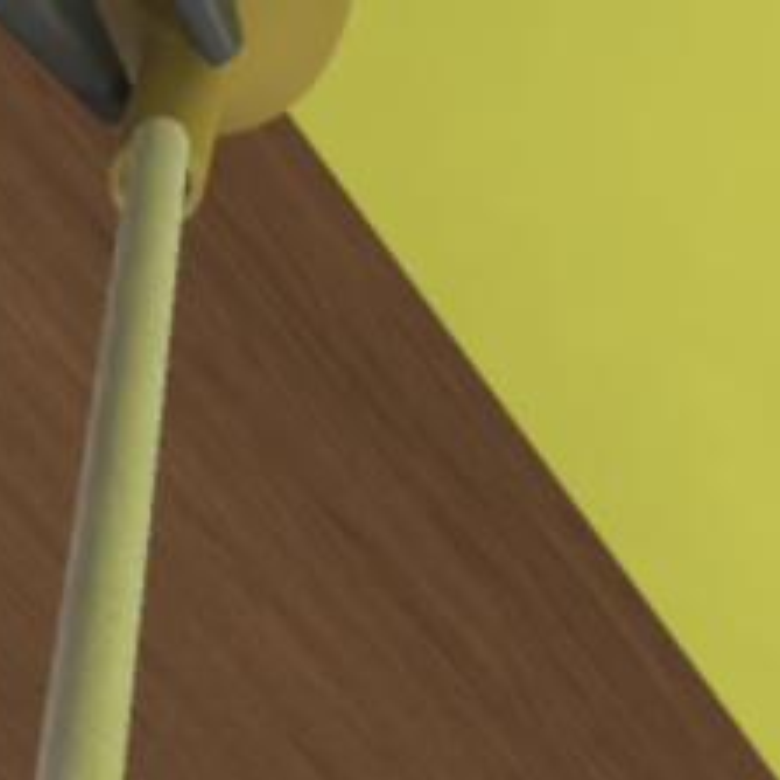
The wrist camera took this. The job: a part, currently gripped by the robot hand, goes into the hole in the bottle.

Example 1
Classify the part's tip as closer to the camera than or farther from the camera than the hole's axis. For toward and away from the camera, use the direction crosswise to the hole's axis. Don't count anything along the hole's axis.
closer
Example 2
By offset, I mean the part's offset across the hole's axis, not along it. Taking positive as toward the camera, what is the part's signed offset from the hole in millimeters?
+7.8 mm
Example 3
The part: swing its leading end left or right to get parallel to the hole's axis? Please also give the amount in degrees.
right, 3 degrees
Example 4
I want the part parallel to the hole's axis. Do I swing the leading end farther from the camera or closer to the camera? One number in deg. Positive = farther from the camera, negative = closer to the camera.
-1
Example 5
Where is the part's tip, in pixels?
(160, 144)
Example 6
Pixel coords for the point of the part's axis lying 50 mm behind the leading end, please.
(134, 346)
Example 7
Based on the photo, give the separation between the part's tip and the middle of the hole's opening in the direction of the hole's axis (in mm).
4.6 mm
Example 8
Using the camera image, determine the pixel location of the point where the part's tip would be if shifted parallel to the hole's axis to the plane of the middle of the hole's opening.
(164, 129)
